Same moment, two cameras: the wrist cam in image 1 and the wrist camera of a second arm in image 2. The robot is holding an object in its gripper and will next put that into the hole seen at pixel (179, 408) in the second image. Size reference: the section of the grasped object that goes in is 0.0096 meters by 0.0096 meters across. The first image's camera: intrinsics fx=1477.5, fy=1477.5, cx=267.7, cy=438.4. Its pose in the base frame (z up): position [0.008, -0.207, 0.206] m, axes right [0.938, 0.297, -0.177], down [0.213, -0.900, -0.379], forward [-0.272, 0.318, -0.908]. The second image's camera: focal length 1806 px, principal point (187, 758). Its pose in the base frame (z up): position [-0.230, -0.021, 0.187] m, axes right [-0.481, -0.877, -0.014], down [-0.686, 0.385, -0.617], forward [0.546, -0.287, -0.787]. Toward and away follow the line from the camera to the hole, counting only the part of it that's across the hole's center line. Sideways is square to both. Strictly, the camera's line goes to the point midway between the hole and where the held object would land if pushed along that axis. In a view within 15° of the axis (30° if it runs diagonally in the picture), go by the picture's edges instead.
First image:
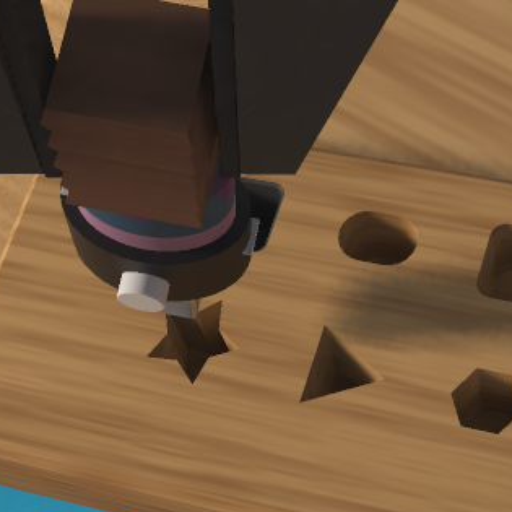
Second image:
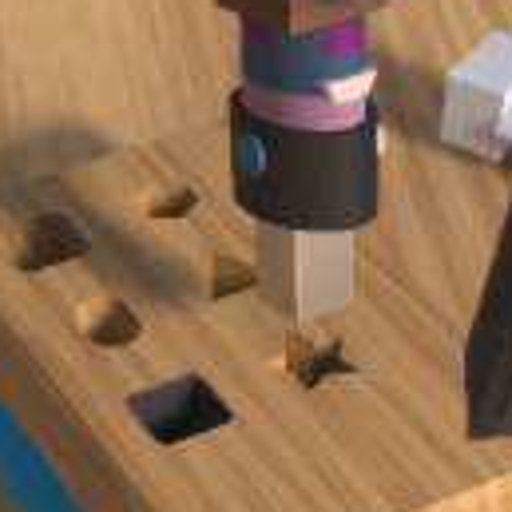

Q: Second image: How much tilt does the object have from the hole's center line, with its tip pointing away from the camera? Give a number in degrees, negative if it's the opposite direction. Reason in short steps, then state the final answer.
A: Tip at (305, 301)
30 mm back along its center line: (302, 74)
If it were straight, that would be at (314, 98)
The difference has a component of 29.1 px further from the camera
At about 4.56 px/mm, that's 29.1 / 4.56 = 6.4 mm
Its rear end leans asin(6.4 / 30) = 12° that way, so its tip points nearer to the camera
So: -12
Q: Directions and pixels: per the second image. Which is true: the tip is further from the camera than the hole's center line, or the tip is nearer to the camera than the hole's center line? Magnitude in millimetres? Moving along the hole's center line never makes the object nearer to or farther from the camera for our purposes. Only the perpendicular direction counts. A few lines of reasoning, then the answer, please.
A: The second image: tip at (305, 301), hole at (179, 408)
The first image: tip at (169, 281), hole at (238, 212)
Let g be the gap along the axis, d the offset away from the second image's camera, and s the offset to the right in the second image
s ≈ 16.8 mm
In the second image it looks 13.7 mm out along the axis: 0.76 g + 0.65 d - 0.03 s = 13.7
In the first image it looks -5.4 mm out along the axis: 0.55 g - 0.76 d - 0.34 s = -5.4
Solving: g = 11.8 mm, d = 8.1 mm
So: further, 8.1 mm
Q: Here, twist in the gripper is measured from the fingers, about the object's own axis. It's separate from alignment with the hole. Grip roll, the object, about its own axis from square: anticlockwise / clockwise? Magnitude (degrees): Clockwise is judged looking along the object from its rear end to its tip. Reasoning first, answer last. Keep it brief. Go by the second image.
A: Across its tip, its midline runs from (277, 311) to (332, 291)
Square in the fingers, that would run from (282, 313) to (327, 289)
So it's rolled about 11° clockwise
So: clockwise, 11 degrees
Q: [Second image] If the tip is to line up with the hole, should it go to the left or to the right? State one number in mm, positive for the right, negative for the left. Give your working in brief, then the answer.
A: Tip at (305, 301), hole at (179, 408)
Gap along the axis ≈ 11.8 mm
Pushed straight in, it lands at (302, 370)
Its miss has a component of 122.2 px to the right
Scale that way ≈ 7.26 px/mm
Offset = 122.2 / 7.26 = 16.8 mm
So: -16.8
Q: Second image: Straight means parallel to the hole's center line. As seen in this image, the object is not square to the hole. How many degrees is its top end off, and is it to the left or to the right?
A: 3 degrees, to the left
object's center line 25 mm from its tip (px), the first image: (156, 205)
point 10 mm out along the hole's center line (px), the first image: (224, 175)
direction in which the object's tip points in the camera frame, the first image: [0.00, 0.27, 0.96]
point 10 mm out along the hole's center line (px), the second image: (178, 350)
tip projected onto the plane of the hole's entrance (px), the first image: (188, 320)
